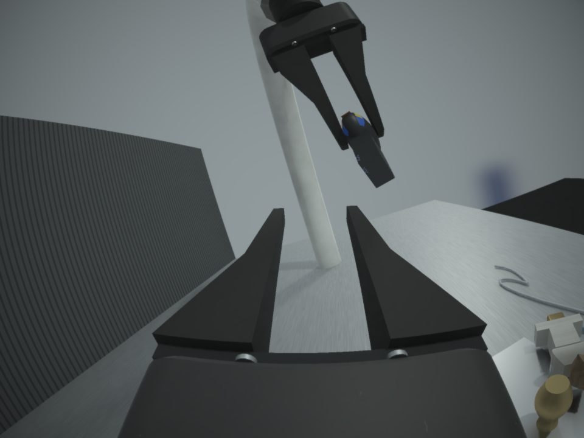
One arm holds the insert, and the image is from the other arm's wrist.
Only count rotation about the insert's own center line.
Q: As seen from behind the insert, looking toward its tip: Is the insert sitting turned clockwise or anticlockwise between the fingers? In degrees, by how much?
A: Clockwise, 16 degrees

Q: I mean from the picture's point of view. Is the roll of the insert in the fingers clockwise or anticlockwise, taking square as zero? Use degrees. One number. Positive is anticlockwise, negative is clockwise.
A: +16

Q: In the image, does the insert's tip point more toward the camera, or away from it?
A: Toward

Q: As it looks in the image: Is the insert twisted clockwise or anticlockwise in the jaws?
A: Anticlockwise

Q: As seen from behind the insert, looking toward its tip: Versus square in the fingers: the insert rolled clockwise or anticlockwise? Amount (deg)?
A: Clockwise, 16 degrees
